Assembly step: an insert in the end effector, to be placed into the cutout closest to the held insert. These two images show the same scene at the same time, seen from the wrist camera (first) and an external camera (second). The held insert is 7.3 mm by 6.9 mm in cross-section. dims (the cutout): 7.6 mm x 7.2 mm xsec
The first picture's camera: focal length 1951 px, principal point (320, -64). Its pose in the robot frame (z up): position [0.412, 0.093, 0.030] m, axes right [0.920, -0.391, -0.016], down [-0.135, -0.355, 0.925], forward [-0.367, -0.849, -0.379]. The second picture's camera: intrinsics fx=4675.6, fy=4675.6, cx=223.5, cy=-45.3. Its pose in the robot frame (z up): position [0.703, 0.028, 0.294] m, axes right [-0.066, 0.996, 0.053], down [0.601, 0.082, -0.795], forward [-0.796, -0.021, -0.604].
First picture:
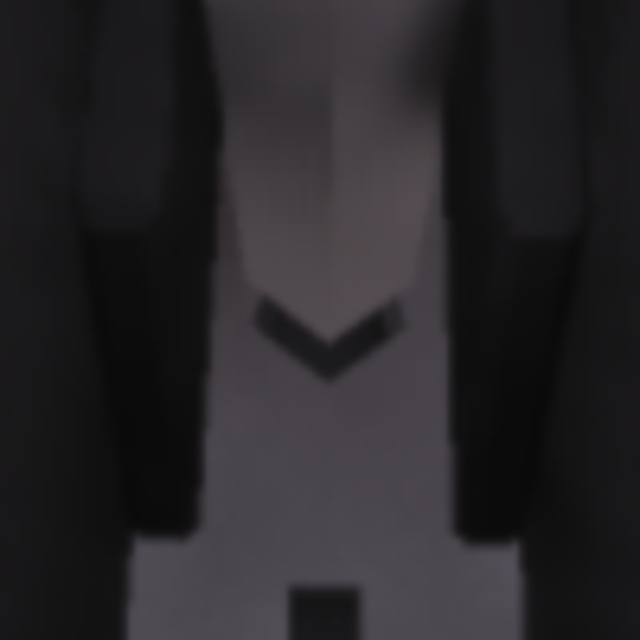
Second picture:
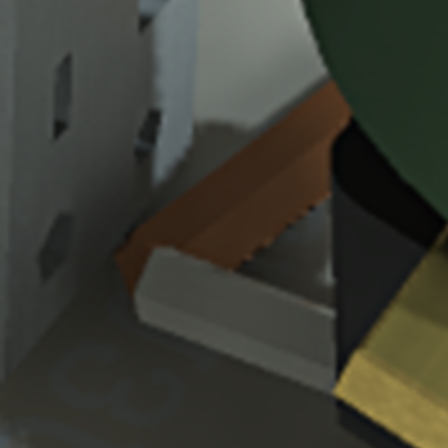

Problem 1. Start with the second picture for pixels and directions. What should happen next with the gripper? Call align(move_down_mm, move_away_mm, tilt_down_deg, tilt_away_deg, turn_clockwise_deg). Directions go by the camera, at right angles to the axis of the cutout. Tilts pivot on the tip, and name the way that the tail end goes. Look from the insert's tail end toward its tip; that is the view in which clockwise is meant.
align(0.0, 0.0, 0, 0, 0)
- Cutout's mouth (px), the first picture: (329, 301)
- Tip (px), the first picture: (330, 255)
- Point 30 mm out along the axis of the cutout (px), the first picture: (332, 121)
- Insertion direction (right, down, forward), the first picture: [0.00, 0.38, 0.93]
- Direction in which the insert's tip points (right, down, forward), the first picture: [0.00, 0.39, 0.92]
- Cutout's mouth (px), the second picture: (56, 245)
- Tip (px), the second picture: (151, 280)
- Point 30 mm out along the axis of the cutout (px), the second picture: (348, 354)
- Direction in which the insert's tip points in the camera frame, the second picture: [-0.89, -0.32, 0.32]
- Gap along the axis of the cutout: 9.9 mm
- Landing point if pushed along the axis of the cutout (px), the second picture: (56, 244)
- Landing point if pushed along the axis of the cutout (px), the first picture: (329, 301)
